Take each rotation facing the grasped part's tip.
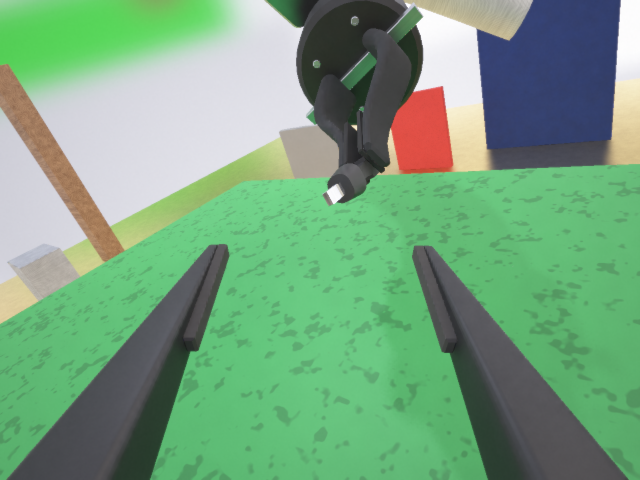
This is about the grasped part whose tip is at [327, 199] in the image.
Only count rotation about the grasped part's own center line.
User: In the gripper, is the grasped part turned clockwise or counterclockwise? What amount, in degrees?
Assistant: clockwise, 11°
